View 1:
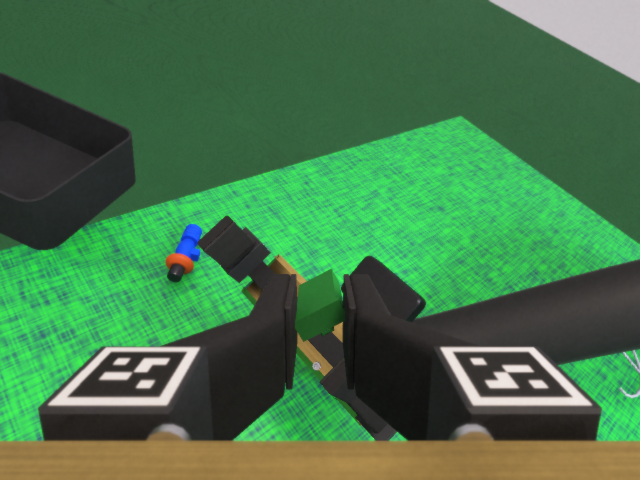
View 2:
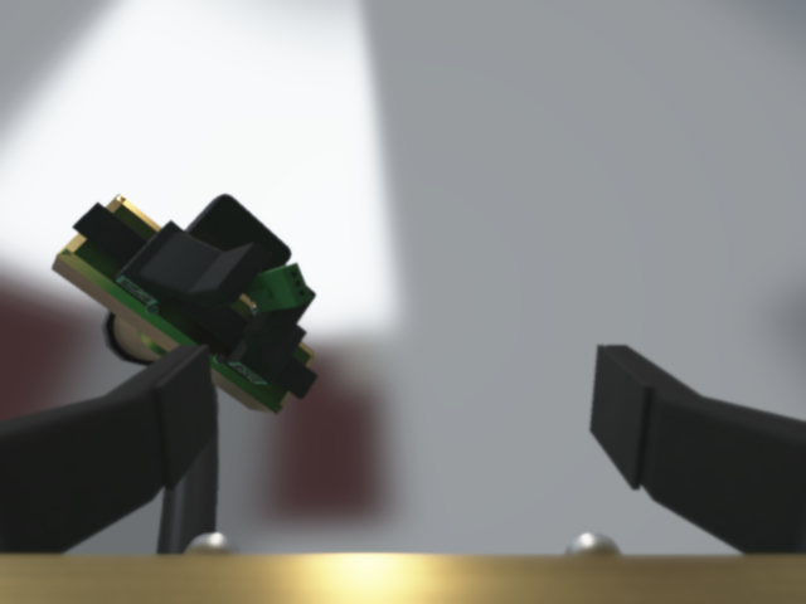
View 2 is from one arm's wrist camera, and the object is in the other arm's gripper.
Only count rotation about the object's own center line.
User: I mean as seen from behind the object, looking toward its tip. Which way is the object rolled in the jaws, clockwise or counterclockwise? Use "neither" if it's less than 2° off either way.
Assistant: Counterclockwise
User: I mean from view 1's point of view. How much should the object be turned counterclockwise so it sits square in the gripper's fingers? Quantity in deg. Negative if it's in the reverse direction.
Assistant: -28
